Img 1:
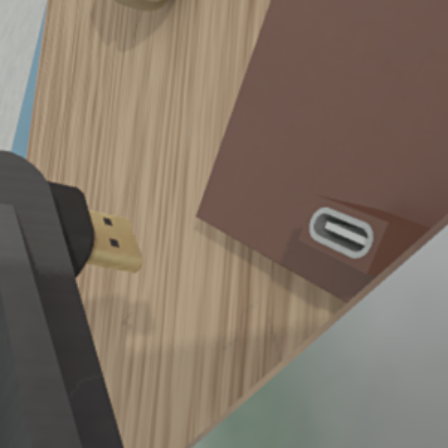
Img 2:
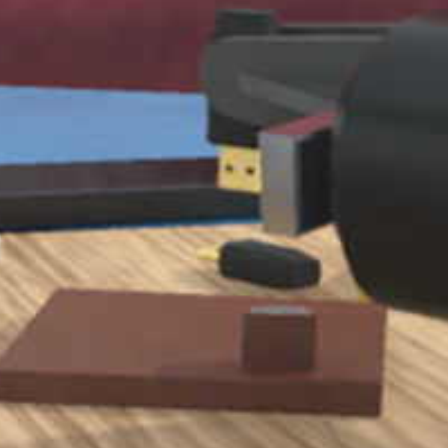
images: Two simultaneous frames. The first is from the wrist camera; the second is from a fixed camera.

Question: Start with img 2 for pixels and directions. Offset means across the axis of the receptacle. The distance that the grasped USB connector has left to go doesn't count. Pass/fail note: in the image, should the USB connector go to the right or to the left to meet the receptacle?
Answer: To the right
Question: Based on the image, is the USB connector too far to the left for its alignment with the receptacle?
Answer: Yes
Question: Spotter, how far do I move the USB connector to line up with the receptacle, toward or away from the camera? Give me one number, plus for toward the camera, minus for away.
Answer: -7.2 mm
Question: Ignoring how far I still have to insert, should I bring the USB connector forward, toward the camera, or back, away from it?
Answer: I should bring it back.
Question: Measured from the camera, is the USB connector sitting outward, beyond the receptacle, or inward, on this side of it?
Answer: Inward
